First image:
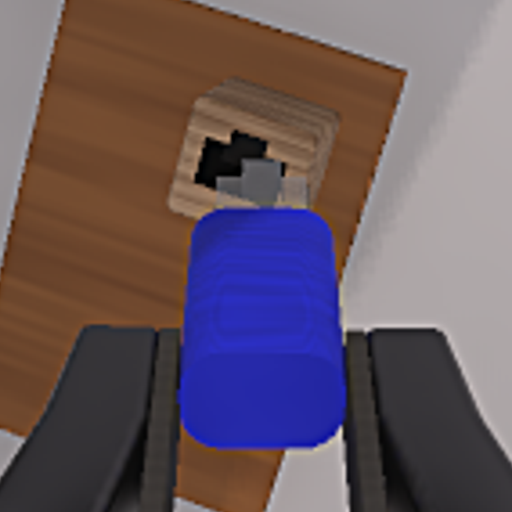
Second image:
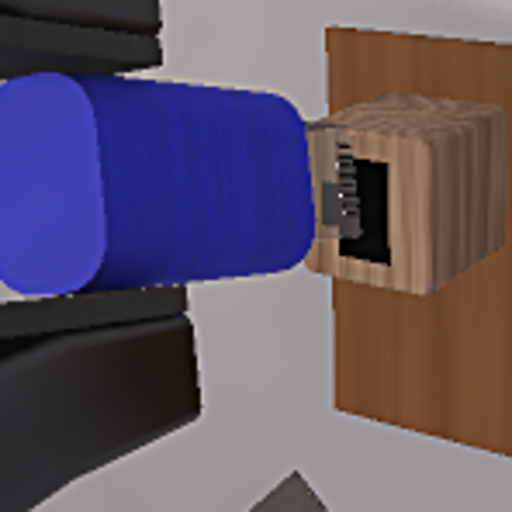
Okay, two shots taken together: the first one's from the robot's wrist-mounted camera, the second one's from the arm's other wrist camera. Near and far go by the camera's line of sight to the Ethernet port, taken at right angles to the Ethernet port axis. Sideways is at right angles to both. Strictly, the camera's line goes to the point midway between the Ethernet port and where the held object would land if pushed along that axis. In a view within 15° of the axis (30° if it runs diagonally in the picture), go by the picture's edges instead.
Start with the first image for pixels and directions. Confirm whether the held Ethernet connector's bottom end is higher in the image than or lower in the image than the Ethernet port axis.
Lower

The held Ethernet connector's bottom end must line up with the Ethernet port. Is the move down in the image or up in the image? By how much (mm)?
Up, 1.6 mm

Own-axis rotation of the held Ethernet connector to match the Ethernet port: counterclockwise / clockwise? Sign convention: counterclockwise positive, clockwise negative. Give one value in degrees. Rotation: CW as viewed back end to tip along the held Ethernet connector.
-14

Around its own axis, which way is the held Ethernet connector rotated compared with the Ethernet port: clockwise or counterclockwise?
Counterclockwise

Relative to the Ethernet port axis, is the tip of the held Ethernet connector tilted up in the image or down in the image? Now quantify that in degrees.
Up, 11°

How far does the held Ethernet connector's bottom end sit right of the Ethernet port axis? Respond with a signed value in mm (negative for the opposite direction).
4.7

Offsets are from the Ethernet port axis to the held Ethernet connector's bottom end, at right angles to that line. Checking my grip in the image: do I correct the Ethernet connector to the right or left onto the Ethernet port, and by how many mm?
Left, 4.7 mm
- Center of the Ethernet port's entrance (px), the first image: [239, 173]
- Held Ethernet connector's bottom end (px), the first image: [261, 198]
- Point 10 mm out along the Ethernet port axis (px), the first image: [221, 190]
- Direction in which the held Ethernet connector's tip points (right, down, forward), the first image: [0.01, -0.51, 0.86]
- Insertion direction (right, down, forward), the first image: [0.24, -0.32, 0.91]
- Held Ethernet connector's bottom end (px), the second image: [328, 184]
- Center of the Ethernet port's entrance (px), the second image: [363, 210]
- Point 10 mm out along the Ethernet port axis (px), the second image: [312, 236]
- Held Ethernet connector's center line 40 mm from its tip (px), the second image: [110, 184]
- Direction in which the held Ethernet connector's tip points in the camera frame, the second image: [0.56, 0.00, 0.83]
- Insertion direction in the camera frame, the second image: [0.66, -0.25, 0.71]
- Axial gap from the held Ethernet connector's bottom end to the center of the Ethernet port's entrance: 7.1 mm
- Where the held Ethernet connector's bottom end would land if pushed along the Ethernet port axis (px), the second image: [364, 167]
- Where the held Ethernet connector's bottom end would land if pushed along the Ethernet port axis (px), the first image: [273, 186]

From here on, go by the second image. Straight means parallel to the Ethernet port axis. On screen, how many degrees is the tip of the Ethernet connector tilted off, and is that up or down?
10°, down
